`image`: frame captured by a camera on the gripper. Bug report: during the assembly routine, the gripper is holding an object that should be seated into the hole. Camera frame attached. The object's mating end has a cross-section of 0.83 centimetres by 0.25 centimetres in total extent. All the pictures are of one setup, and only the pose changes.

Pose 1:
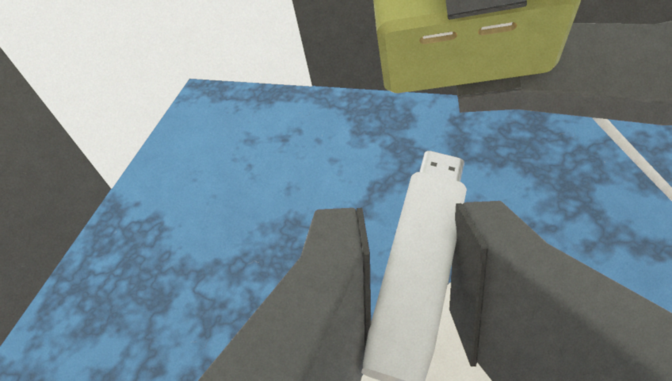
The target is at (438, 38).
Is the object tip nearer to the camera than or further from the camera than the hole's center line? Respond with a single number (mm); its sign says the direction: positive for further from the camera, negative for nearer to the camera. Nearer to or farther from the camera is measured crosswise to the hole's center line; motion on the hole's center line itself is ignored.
1.5

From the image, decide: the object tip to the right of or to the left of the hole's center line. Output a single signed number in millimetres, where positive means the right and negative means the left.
-2.8

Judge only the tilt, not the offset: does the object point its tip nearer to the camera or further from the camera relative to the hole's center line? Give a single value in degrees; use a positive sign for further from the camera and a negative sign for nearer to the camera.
13.9

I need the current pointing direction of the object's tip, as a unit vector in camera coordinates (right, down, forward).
[0.30, -0.80, 0.53]

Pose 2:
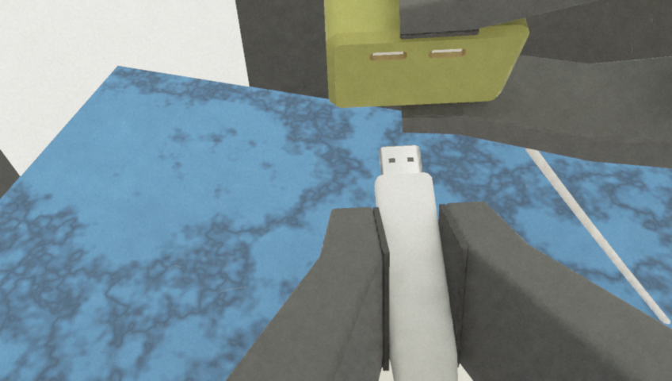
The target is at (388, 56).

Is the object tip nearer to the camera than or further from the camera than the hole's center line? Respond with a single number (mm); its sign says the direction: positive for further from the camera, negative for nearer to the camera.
0.0

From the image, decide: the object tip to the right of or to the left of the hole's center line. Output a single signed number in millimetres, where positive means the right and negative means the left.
0.0

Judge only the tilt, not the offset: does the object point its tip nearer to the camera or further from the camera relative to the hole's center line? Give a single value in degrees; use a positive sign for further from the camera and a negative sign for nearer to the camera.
0.0

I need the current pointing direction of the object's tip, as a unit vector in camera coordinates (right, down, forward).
[-0.05, -0.90, 0.42]

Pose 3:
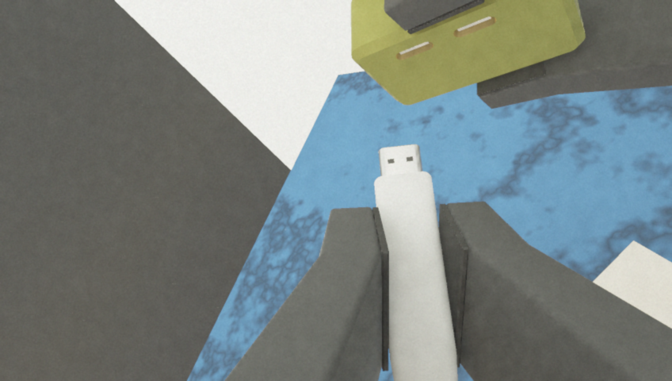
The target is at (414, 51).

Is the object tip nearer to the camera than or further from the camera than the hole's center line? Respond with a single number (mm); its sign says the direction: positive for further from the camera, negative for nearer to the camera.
2.1

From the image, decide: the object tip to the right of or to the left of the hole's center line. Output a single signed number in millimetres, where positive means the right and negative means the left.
-4.3

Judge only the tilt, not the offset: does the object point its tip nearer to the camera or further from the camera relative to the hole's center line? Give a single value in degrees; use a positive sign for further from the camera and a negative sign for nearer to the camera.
2.9

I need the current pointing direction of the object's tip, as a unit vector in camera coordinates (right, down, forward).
[-0.05, -0.90, 0.42]

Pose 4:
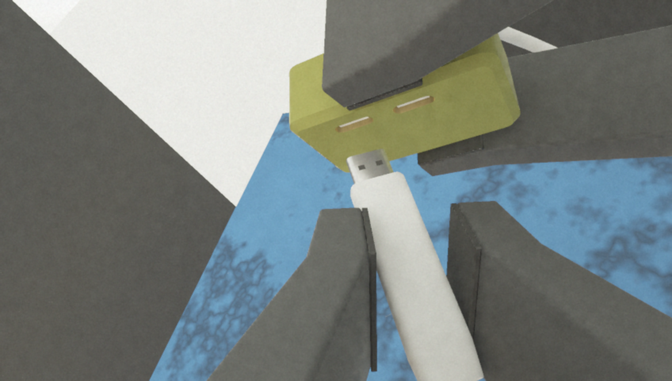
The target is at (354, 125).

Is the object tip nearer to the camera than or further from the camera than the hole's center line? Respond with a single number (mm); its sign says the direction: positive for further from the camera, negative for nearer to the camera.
1.0

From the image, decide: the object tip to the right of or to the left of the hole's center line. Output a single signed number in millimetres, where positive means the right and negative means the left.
1.8

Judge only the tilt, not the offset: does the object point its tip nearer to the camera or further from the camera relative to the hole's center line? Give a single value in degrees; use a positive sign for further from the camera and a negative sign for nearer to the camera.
2.9

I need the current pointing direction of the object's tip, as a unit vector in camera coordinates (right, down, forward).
[-0.28, -0.84, 0.47]

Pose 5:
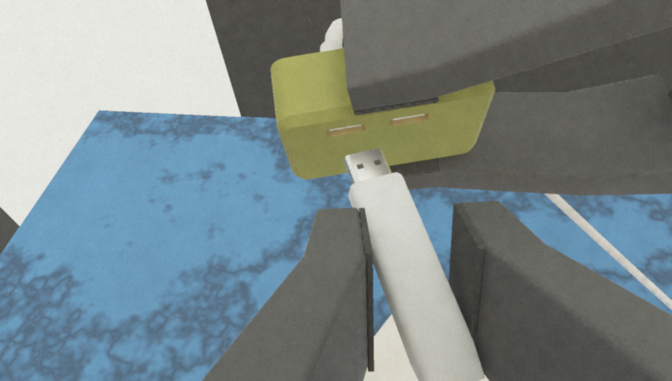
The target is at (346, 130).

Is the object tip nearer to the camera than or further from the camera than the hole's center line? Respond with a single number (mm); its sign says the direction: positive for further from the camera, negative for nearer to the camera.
0.8

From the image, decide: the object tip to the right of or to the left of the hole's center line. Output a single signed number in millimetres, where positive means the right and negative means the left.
2.3

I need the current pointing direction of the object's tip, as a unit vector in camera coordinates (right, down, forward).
[-0.31, -0.86, 0.41]

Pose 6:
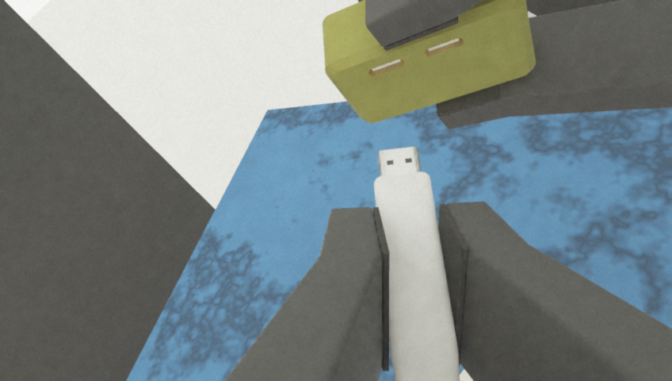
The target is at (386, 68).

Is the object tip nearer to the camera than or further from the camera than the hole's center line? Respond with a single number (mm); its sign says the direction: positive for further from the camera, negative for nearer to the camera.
-0.1

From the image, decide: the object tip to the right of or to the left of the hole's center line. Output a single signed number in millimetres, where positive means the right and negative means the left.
0.0

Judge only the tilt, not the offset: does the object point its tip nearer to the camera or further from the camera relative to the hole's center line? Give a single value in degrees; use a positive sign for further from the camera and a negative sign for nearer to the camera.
2.9

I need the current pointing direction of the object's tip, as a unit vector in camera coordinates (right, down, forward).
[-0.05, -0.87, 0.48]

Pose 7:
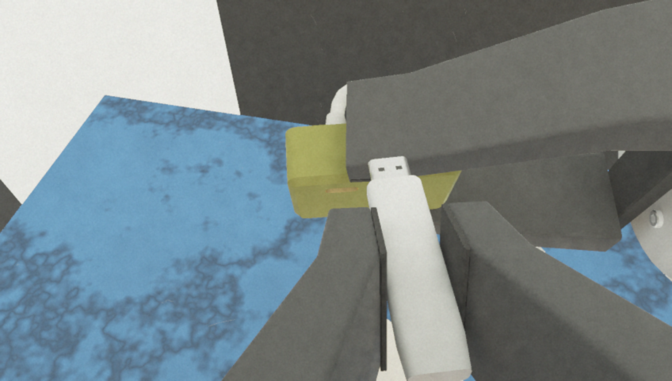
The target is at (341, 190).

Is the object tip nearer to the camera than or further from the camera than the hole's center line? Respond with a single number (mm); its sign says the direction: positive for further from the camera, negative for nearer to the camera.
-21.0

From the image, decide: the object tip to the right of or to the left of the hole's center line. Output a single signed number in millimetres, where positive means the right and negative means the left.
11.2

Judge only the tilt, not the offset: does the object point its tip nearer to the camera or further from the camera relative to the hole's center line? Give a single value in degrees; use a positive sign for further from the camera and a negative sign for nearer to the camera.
17.2

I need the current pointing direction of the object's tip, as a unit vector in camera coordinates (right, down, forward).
[-0.10, -0.75, 0.65]

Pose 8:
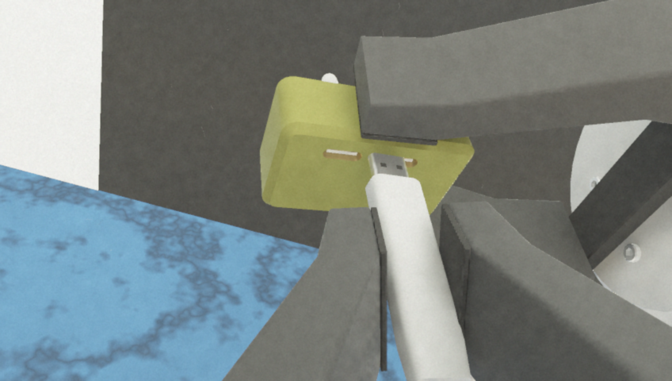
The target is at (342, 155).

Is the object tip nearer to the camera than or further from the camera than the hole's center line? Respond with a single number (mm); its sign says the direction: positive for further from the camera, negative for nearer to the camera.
2.5

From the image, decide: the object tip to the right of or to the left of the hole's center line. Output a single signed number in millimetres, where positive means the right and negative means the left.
8.7

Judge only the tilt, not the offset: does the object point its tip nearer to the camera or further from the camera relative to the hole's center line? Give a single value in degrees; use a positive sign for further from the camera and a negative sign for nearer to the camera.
-2.0

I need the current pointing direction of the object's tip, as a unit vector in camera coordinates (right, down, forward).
[-0.12, -0.79, 0.60]
